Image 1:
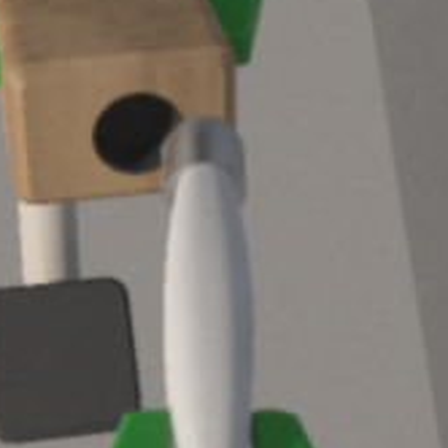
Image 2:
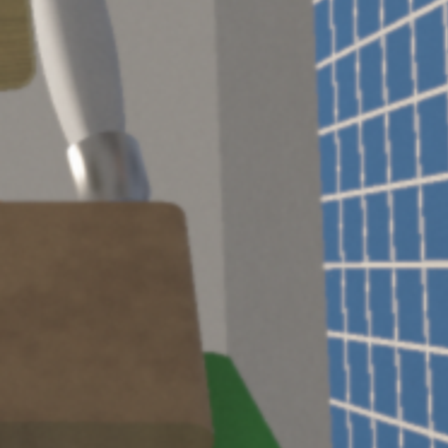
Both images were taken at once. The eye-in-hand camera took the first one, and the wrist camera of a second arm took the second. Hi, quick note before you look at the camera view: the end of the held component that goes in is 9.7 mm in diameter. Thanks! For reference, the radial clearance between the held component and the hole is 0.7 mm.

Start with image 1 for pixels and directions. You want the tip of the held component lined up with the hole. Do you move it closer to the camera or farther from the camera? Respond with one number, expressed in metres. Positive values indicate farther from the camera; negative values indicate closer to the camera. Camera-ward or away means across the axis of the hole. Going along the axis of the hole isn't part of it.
0.002

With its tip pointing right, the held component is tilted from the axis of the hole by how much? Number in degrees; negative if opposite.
12

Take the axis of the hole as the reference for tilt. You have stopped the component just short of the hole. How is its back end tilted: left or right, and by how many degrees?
Left, 12°

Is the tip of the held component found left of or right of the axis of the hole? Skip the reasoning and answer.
right

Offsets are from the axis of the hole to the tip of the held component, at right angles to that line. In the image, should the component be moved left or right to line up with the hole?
Left

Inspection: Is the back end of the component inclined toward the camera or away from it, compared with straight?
The back end is inclined 9° away from the camera.

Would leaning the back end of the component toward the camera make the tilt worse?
No

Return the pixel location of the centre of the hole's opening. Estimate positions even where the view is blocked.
(138, 134)

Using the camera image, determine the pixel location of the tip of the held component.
(203, 138)

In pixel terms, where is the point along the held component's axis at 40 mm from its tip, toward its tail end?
(210, 405)

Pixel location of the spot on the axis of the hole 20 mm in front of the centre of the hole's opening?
(164, 217)

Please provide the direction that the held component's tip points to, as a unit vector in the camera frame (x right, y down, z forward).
[0.01, -0.69, 0.72]

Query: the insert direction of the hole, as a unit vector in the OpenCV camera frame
[-0.16, -0.52, 0.84]

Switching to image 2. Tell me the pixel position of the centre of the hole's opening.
(68, 249)

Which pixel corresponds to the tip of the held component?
(117, 214)

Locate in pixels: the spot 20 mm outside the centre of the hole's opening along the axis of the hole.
(64, 134)

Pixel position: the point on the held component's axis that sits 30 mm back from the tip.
(73, 31)

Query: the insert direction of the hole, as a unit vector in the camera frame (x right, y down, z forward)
[-0.02, 0.70, -0.71]

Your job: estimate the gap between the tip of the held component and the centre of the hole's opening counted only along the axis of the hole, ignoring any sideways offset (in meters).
0.010 m

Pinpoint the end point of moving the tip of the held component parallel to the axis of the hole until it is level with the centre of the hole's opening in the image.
(121, 272)

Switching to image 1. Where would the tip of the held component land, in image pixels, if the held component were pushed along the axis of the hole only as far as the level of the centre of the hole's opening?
(189, 101)

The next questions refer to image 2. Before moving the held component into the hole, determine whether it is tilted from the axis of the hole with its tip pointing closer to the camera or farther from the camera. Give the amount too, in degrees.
farther, 13°

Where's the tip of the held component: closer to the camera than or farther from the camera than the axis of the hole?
farther

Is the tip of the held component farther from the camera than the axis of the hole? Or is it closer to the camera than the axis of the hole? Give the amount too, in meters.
farther, 0.005 m
